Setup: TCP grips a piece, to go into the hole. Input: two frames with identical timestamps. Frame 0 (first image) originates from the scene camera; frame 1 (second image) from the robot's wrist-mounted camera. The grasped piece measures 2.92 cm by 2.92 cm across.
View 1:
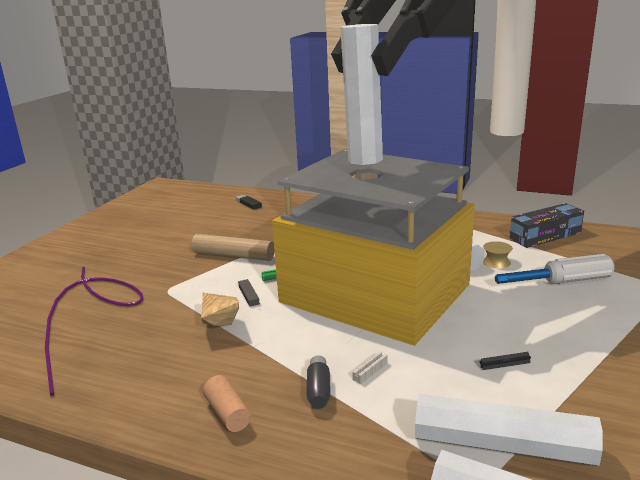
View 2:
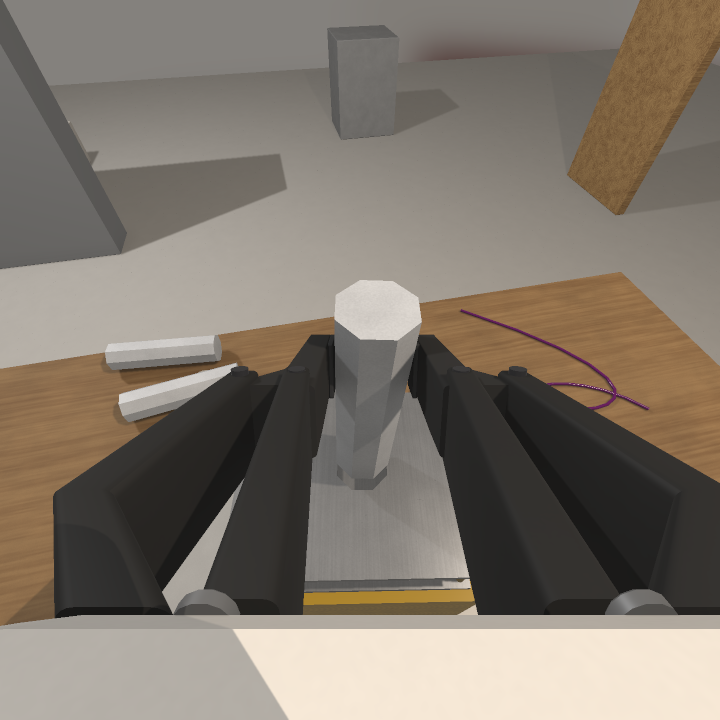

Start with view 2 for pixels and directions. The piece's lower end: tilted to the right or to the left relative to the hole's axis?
Left
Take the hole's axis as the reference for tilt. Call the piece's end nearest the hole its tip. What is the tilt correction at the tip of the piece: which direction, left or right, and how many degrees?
Right, 2°
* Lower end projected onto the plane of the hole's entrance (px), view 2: (362, 463)
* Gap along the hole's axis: 13.5 mm
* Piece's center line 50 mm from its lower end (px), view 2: (367, 408)
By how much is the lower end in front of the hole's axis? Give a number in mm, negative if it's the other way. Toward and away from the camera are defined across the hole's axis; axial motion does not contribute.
-1.1
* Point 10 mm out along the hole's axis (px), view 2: (361, 458)
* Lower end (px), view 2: (362, 454)
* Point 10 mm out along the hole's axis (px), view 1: (366, 163)
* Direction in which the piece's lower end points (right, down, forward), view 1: [0.07, 0.92, 0.38]
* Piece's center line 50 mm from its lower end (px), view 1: (362, 104)
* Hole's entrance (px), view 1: (366, 174)
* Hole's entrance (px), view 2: (361, 465)
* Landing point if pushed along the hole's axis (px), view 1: (365, 174)
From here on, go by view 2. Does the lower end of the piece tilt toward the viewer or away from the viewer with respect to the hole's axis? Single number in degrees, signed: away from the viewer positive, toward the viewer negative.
0
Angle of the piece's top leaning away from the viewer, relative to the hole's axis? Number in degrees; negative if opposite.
0
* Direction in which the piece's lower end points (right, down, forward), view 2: [-0.04, 0.63, 0.78]
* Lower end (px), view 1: (365, 160)
